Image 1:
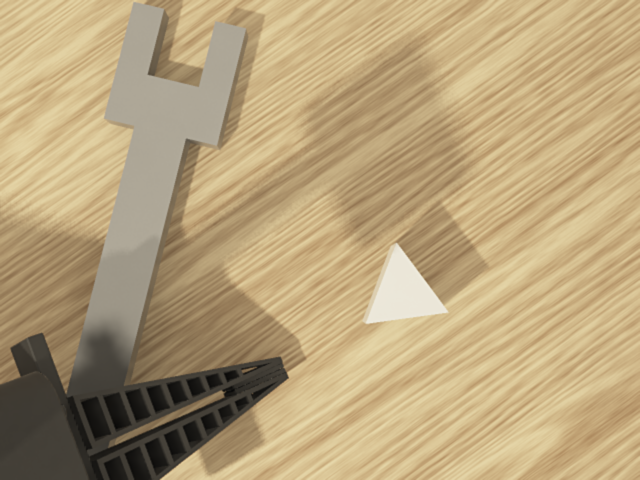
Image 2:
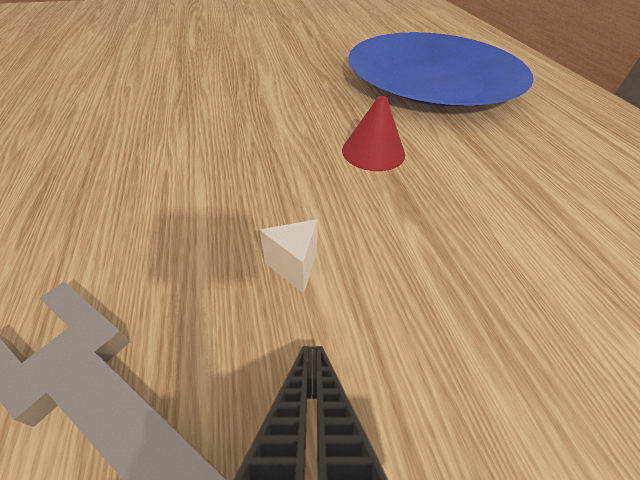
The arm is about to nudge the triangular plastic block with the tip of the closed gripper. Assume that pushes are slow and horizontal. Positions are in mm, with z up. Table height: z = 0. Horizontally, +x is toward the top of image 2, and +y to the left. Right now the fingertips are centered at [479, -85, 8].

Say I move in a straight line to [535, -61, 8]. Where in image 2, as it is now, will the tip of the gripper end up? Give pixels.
[272, 259]

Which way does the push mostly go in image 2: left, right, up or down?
up

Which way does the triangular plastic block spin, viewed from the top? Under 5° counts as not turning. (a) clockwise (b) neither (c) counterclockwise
a

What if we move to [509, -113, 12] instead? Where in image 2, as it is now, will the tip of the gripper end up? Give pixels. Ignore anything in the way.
[367, 296]

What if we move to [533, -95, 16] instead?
[332, 255]

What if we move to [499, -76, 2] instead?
[295, 321]
